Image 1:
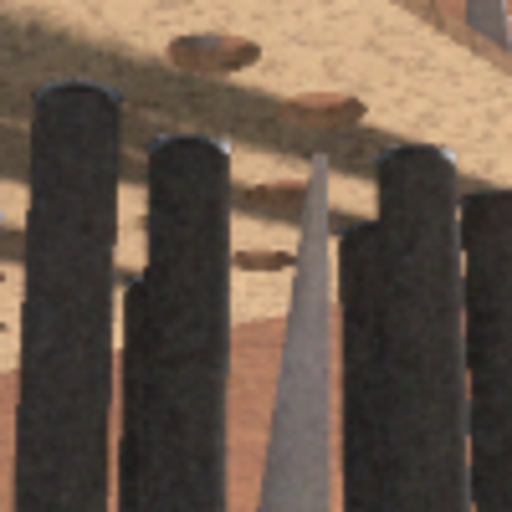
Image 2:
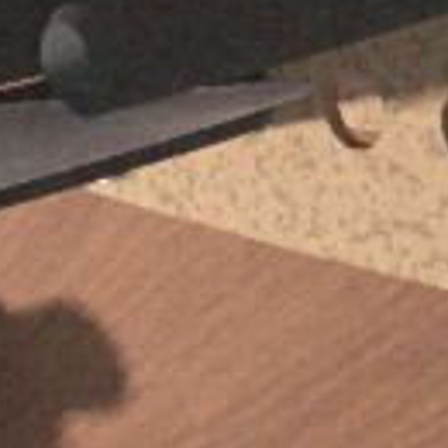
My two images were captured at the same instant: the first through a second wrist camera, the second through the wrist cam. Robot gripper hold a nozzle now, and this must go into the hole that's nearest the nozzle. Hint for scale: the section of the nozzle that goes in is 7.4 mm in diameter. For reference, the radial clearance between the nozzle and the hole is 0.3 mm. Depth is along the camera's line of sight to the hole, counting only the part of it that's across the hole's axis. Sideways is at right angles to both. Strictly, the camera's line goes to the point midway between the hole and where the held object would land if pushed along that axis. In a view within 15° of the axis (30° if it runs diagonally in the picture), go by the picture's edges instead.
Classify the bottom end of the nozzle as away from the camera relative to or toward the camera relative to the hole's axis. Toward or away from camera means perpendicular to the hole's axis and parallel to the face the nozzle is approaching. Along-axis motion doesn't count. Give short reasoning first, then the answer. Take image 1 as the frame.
Image 1: tip at (319, 157), hole at (321, 110)
Image 2: tip at (308, 85), hole at (353, 111)
Let g be the gap along the axis, d the offset away from image 1's camera, and s the offset to the right in image 1
s ≈ -0.2 mm
In image 1 it looks 4.1 mm out along the axis: 0.92 g + 0.39 d = 4.1
In image 2 it looks -3.9 mm across the axis (down is positive): -0.83 d + 0.56 s = -3.9
Solving: g = 2.5 mm, d = 4.6 mm
Final answer: away

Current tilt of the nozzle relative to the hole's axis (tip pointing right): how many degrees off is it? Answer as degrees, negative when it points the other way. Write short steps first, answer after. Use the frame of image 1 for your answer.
Tip at (319, 157)
30 mm back along its center line: (295, 493)
If it were straight, that would be at (323, 492)
The difference has a component of 28.8 px left
At about 12.17 px/mm, that's 28.8 / 12.17 = 2.4 mm
Its back end leans asin(2.4 / 30) = 5° that way, so its tip points right
Final answer: 5

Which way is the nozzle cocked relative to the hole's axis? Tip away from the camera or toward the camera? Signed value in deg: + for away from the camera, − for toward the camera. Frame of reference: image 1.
-1
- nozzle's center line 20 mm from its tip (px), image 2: (154, 117)
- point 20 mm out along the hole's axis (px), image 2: (202, 163)
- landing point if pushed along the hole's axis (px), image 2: (325, 80)
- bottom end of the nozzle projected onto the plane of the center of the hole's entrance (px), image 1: (319, 130)
